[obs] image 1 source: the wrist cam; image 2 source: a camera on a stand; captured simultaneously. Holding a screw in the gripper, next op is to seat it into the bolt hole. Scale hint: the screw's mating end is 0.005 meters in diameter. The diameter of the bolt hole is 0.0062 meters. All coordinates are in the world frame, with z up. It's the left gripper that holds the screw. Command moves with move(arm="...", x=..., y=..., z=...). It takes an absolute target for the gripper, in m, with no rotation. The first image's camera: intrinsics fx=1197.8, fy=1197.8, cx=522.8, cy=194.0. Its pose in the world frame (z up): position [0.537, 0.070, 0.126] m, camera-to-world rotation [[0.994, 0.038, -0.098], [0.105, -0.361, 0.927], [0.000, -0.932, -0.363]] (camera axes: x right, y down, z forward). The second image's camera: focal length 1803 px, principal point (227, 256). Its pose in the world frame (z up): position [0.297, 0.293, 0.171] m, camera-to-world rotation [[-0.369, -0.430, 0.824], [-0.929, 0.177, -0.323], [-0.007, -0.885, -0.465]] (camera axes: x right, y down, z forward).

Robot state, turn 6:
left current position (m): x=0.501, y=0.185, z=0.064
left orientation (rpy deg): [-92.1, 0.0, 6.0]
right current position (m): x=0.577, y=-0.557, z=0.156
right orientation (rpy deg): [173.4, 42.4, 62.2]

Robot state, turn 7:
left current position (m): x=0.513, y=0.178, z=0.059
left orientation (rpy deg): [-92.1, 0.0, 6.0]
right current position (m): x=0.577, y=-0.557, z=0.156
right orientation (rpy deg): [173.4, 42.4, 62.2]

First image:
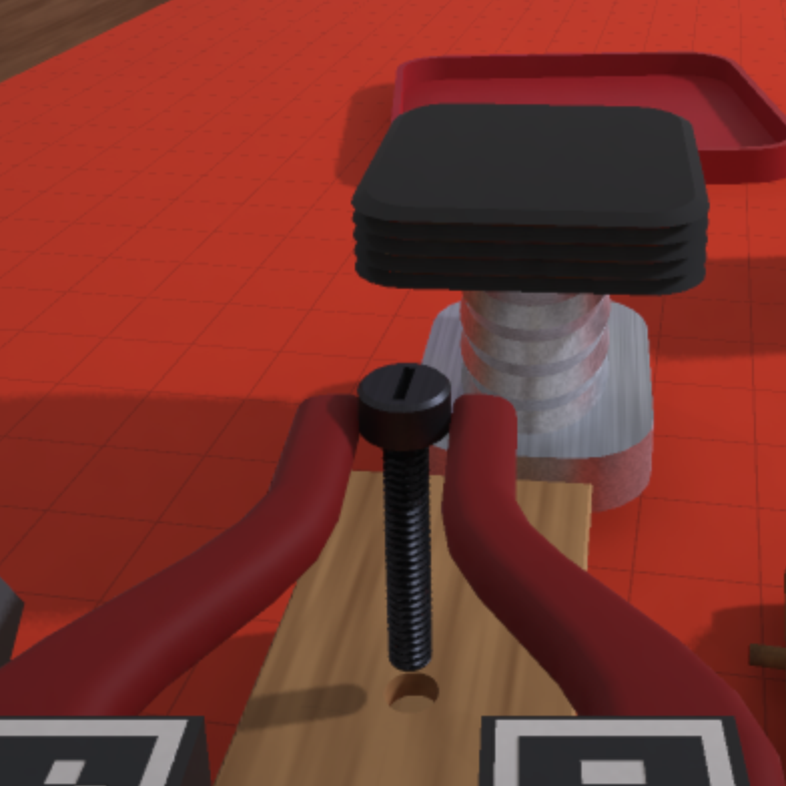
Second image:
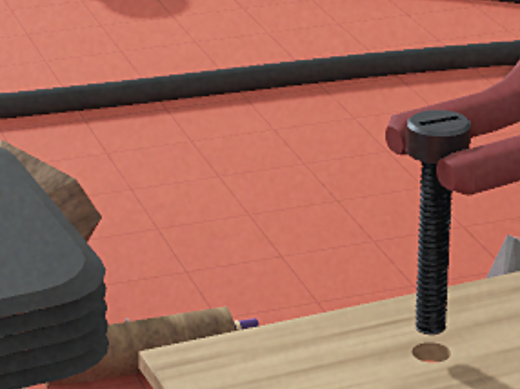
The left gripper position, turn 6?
x=0.501, y=0.185, z=0.064
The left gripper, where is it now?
x=0.513, y=0.178, z=0.059
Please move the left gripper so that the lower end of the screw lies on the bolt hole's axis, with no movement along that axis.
move(arm="left", x=0.513, y=0.178, z=0.059)
